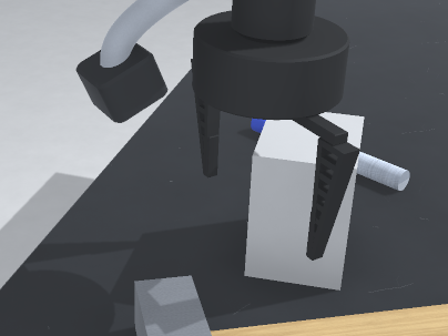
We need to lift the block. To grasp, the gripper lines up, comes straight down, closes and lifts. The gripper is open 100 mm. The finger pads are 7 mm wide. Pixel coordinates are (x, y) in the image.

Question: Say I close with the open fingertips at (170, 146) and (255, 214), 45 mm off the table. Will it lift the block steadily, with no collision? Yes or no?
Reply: No
